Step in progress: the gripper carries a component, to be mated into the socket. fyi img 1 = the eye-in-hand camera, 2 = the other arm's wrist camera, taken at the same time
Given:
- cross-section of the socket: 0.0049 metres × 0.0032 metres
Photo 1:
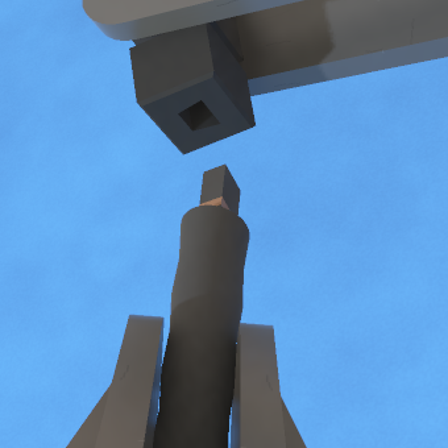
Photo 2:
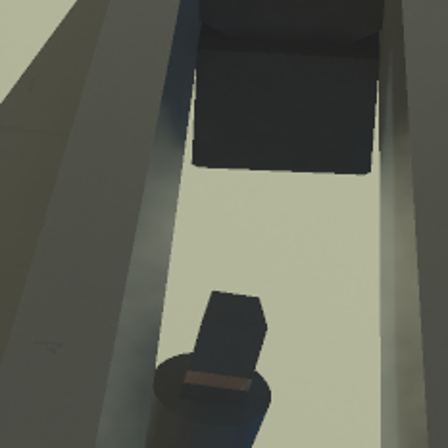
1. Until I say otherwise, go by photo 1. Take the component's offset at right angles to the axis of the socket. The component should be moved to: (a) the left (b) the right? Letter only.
a
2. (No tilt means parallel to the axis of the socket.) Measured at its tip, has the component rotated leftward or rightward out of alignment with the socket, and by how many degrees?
Rightward, 12°
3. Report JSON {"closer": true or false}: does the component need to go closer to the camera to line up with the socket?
{"closer": false}
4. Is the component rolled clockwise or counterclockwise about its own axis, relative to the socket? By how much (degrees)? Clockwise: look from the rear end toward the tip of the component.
Clockwise, 4°
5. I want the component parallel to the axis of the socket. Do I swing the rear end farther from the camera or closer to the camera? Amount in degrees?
Farther, 7°
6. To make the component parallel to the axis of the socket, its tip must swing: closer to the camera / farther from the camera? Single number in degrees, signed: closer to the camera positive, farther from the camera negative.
7
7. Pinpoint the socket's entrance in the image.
(198, 117)
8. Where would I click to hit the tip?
(221, 178)
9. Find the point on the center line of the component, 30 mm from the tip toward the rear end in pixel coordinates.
(193, 423)
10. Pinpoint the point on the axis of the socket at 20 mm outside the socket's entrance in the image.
(223, 269)
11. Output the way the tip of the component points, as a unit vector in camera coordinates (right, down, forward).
[0.04, -0.83, 0.56]
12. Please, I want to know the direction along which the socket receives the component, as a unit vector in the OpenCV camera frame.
[-0.18, -0.87, 0.45]
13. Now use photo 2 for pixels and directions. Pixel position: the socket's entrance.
(283, 141)
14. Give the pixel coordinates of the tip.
(236, 306)
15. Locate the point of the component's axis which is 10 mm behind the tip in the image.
(202, 421)
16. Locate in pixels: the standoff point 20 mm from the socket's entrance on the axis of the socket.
(266, 409)
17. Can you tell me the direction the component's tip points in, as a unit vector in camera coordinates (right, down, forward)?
[0.29, -0.86, -0.43]
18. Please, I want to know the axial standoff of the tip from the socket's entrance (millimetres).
10.8 mm
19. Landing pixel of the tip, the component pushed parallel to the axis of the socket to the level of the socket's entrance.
(244, 155)
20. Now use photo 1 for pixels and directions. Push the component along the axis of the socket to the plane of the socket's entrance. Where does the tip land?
(207, 98)
